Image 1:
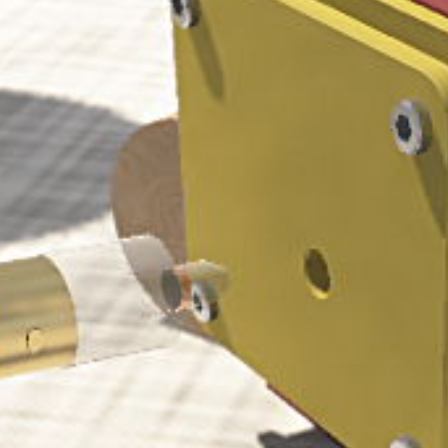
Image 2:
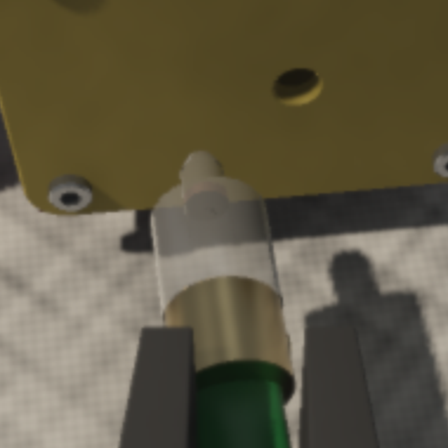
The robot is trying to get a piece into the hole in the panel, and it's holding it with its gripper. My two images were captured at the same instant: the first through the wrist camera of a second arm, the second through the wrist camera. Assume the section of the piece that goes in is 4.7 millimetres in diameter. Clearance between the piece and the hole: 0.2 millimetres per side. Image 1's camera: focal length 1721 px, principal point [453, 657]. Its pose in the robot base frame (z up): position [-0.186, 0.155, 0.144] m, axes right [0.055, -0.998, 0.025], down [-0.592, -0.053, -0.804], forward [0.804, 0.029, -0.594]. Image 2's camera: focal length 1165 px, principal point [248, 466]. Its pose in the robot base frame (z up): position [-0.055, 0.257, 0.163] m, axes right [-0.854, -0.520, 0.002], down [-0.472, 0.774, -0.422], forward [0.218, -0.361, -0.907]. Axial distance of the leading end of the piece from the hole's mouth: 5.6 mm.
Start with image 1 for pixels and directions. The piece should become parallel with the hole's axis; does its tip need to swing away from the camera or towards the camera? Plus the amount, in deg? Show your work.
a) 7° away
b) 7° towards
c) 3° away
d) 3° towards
If it were straight, the piece would be seen about 66° from end-on
It's seen about 63° from end-on
Its rear end leans 66 - 63 = 3° towards the camera, so its tip points away from the camera
Answer: d

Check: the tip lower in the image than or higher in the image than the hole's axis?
higher

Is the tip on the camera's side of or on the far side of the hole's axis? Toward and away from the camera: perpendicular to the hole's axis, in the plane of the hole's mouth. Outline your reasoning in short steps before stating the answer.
Image 1: tip at [222, 279], hole at [316, 272]
Image 2: tip at [200, 160], hole at [297, 87]
Let g be the gap along the axis, d the offset away from image 1's camera, and s the offset downward in image 1
s ≈ -1.7 mm
In image 1 it looks 10.3 mm out along the axis: 0.89 g + 0.46 d = 10.3
In image 2 it looks -11.6 mm across the axis (right is positive): -0.95 d + 0.31 s = -11.6
Solving: g = 5.5 mm, d = 11.7 mm
Answer: far side
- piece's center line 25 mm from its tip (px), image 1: [12, 318]
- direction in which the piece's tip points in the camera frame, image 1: [0.81, -0.28, 0.52]
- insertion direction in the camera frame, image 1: [0.82, -0.32, 0.47]
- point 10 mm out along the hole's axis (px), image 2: [309, 160]
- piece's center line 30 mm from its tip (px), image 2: [235, 393]
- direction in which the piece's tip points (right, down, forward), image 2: [-0.13, -0.87, 0.47]
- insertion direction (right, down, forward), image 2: [-0.11, -0.90, 0.42]
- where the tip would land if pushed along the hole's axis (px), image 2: [195, 119]
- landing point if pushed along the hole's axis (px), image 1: [266, 268]

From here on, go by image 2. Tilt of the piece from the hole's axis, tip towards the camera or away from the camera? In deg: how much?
away, 3°

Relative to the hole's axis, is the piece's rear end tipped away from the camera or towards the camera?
towards
